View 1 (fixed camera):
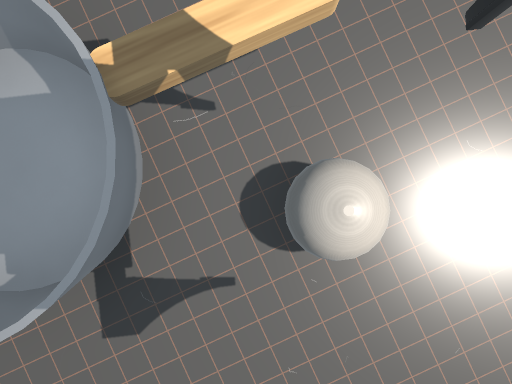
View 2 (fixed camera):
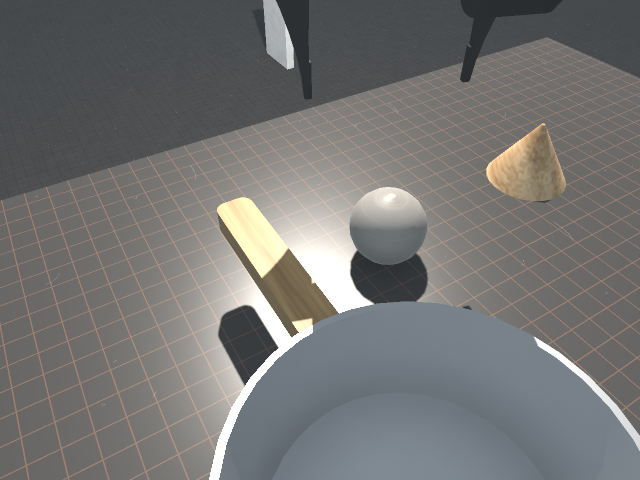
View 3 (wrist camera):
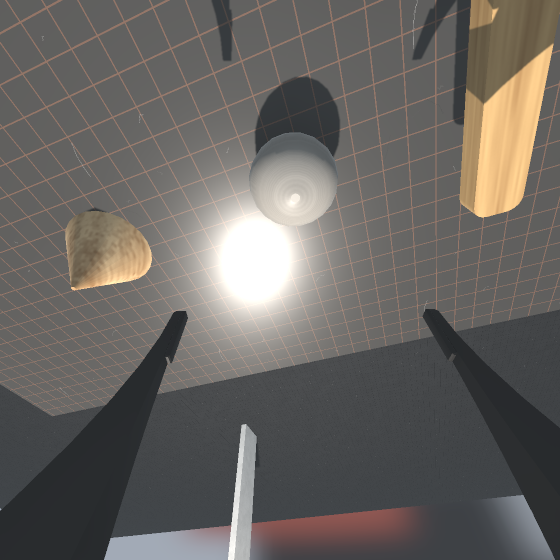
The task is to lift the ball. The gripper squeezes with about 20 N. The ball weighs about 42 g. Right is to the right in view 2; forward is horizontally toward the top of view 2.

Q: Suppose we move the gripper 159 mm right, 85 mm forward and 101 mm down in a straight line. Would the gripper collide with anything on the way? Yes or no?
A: Yes
